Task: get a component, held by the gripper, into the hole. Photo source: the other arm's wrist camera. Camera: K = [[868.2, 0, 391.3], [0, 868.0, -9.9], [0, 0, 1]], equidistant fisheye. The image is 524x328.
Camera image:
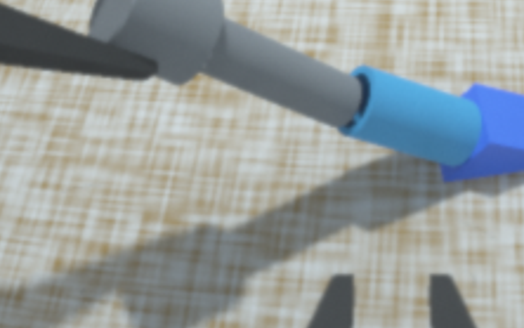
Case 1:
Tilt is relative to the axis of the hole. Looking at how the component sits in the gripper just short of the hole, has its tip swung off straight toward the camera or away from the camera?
Its tip has swung 7° away from the camera.
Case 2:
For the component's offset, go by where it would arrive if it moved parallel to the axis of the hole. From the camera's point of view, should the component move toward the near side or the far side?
Toward the near side.
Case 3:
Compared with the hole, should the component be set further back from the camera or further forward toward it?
Further forward
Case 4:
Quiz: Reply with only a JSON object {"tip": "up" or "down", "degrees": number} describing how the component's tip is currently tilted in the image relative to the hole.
{"tip": "down", "degrees": 5}
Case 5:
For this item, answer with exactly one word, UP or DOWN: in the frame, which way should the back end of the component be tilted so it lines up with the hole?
DOWN
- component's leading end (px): (346, 103)
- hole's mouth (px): (354, 100)
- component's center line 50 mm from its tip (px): (165, 23)
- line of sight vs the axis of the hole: 61°
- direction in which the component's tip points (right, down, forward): [0.72, 0.39, 0.57]
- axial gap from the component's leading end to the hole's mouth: 0.9 mm
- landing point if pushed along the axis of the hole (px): (349, 104)
